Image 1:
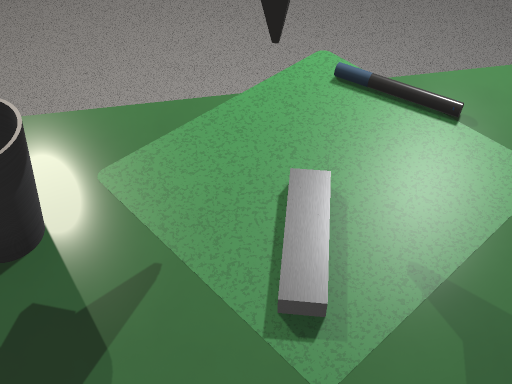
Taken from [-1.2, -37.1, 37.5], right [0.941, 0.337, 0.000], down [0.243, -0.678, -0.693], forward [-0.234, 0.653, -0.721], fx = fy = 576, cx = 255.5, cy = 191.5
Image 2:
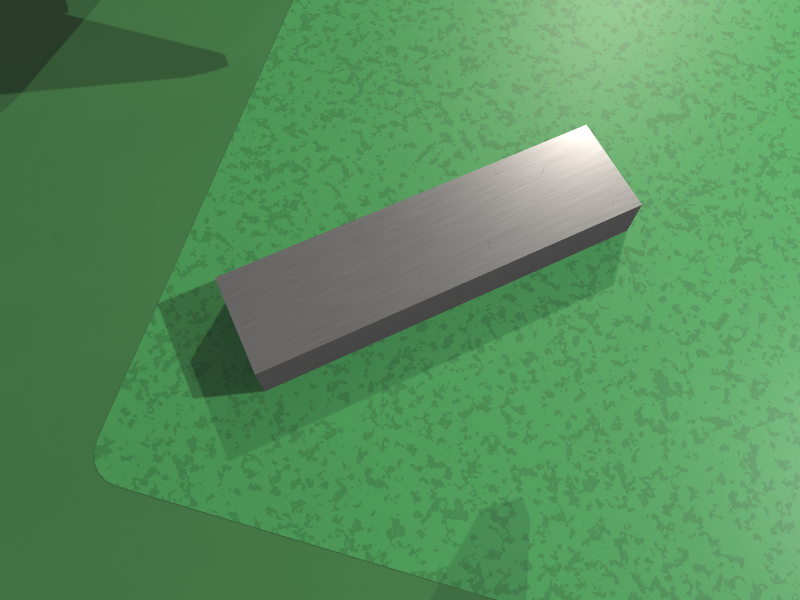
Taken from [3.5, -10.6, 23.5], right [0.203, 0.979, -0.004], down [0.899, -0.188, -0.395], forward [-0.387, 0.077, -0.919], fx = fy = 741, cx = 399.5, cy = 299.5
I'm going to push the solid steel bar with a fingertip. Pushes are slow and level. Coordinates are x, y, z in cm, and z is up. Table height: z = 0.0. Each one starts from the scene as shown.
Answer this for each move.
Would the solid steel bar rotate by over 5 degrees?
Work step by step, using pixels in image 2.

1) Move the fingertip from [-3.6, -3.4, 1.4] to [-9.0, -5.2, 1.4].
Center of mass: [431, 252]
Path: [580, 328] to [482, 196]
Looking along the push, its line passes 2.5 cm right of the center of mass.
Pushing on the right turns it counterclockwise.
Answer: Yes

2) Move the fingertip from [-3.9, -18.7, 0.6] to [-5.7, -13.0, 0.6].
Center of mass: [431, 252]
Path: [104, 423] to [276, 336]
The line of the push goes through the center of mass.
That leaves almost no lever to turn it.
Answer: No

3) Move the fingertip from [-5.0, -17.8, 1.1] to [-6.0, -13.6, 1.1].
Center of mass: [431, 252]
Path: [124, 380] to [252, 326]
The line of the push goes through the center of mass.
That leaves almost no lever to turn it.
Answer: No
